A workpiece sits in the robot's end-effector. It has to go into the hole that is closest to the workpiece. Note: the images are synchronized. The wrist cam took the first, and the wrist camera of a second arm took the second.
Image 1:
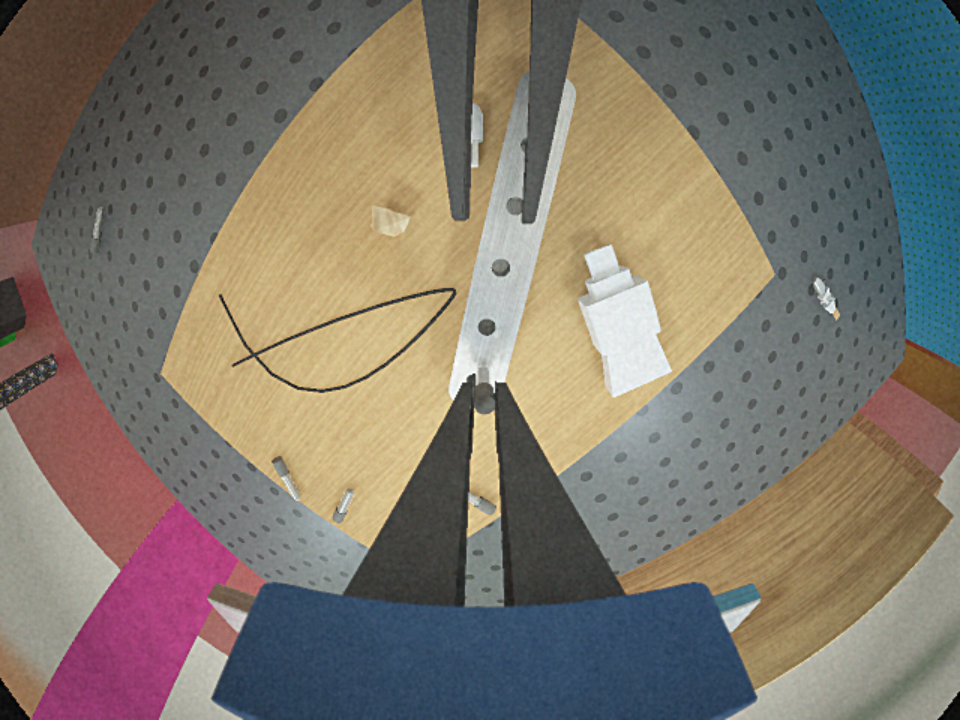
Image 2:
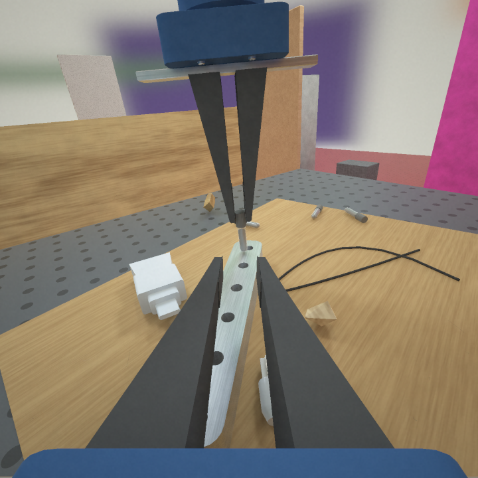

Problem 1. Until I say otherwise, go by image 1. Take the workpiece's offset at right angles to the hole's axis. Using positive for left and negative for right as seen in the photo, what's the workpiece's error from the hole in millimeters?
-5.2 mm
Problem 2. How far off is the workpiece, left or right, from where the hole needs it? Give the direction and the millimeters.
5.2 mm right
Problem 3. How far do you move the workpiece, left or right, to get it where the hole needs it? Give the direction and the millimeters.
5.2 mm left
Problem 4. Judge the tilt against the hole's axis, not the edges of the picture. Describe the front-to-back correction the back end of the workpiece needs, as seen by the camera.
Leaning away from the camera
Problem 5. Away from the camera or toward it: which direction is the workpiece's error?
Toward the camera.
